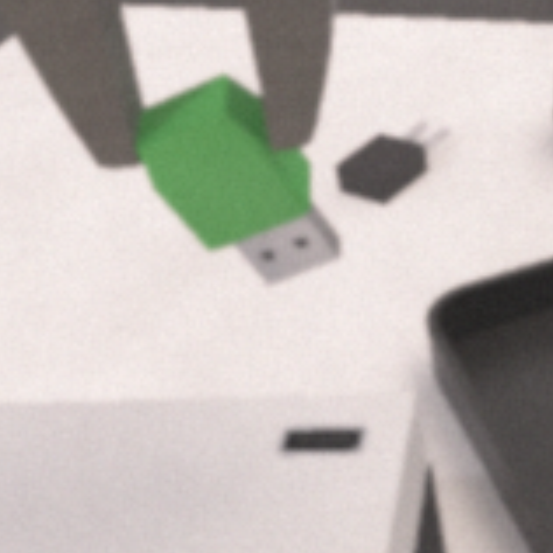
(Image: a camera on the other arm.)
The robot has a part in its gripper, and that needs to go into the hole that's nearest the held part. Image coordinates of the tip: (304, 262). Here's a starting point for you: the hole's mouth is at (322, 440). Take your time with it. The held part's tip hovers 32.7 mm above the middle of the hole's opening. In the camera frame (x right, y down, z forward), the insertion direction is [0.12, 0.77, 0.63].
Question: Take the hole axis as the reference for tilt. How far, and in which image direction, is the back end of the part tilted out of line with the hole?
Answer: 20° to the left
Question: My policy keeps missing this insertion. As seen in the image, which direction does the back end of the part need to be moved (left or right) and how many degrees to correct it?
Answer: Right, 20 degrees
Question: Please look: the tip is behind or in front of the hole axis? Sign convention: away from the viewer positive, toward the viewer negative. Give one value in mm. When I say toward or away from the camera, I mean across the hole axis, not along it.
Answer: 1
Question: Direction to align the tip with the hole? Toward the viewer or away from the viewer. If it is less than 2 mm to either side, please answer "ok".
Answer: ok
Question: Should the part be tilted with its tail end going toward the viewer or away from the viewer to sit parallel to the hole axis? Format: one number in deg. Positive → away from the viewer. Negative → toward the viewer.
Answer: 9
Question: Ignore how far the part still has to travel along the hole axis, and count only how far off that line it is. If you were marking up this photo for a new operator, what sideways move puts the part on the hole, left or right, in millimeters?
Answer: Left, 4 mm
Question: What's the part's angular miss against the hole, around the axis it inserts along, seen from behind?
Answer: 6 degrees counterclockwise
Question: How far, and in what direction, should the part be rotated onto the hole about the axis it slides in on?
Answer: 6 degrees clockwise
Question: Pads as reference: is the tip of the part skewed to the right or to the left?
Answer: right
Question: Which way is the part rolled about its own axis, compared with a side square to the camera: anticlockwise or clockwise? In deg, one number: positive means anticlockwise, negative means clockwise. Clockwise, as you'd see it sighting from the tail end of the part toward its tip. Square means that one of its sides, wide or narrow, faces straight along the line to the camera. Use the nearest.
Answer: -27
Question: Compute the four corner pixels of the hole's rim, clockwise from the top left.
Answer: (287, 430), (363, 428), (358, 450), (281, 451)
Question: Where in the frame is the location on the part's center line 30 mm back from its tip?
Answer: (186, 116)
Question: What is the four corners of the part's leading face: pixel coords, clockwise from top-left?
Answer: (269, 265), (341, 237), (342, 259), (268, 287)
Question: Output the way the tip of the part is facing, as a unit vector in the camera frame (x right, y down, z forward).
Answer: [0.42, 0.55, 0.72]
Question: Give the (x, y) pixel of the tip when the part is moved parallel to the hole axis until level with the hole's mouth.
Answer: (343, 430)
